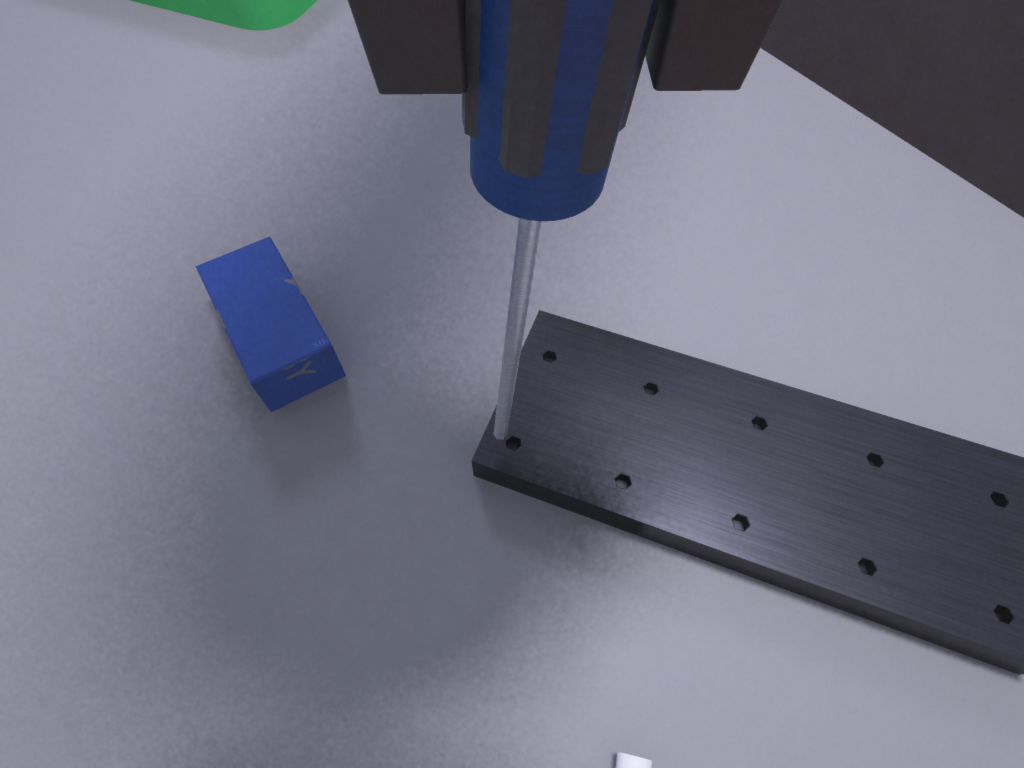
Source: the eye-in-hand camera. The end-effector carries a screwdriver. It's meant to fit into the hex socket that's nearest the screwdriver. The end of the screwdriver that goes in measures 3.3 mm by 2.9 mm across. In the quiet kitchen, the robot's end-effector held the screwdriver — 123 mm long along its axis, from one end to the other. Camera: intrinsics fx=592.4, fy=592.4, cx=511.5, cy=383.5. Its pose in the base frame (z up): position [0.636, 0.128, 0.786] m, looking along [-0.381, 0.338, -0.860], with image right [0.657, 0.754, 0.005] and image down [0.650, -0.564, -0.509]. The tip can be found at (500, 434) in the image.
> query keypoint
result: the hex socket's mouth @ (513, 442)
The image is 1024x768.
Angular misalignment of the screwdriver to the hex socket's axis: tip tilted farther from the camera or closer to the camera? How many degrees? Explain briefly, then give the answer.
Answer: Tip at (500, 434)
50 mm back along its center line: (516, 319)
If it were straight, that would be at (496, 310)
The difference has a component of 8.2 px closer to the camera
At about 4.58 px/mm, that's 8.2 / 4.58 = 1.8 mm
Its tail end leans asin(1.8 / 50) = 2° that way, so its tip points farther from the camera
Answer: Farther, 2°

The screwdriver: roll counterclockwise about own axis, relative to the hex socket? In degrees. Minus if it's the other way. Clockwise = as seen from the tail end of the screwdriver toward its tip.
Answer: 22

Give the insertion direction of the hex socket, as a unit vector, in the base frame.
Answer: [0.00, 0.00, -1.00]

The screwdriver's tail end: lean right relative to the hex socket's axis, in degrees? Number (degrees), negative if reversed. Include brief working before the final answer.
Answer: Tip at (500, 434)
50 mm back along its center line: (516, 319)
If it were straight, that would be at (496, 310)
The difference has a component of 20.0 px right
At about 5.72 px/mm, that's 20.0 / 5.72 = 3.5 mm
Its tail end leans asin(3.5 / 50) = 4° that way, so its tip points left
Answer: 4

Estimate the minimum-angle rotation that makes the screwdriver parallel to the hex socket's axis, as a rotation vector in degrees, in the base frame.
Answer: [2, -4, 0]

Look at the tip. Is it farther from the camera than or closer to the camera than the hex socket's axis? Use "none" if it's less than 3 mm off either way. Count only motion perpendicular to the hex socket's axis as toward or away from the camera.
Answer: none

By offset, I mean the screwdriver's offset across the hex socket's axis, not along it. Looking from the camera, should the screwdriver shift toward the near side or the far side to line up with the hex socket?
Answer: Far side

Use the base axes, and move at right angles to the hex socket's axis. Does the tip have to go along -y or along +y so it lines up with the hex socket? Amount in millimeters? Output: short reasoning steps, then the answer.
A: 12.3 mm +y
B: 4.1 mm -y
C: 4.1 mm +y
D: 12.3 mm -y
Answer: Move right ≈ 3.4 mm, along [0.65, 0.76, 0.00]
Move farther from the camera ≈ 2.3 mm, along [-0.76, 0.65, 0.00]
y: 3.4 × 0.76 + 2.3 × 0.65 = 4.1 mm
Answer: C

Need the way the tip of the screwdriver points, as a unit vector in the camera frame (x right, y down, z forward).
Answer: [-0.07, 0.48, 0.88]

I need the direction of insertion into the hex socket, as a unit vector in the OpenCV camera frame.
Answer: [0.00, 0.51, 0.86]

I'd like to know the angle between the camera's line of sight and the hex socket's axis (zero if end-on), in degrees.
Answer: 25°

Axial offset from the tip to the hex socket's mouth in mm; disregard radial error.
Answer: 9.7 mm

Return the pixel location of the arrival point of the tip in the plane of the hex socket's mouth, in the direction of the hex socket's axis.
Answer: (500, 450)
